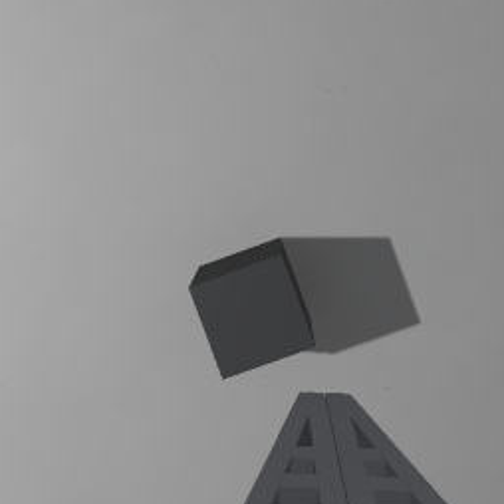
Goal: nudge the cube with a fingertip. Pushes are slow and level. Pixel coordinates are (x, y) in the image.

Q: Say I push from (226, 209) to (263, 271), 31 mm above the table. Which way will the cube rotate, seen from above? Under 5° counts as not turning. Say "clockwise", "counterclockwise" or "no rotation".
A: clockwise

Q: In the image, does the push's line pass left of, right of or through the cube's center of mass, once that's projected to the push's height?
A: Right of it

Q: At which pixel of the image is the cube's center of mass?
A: (253, 303)

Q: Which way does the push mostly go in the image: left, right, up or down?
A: down
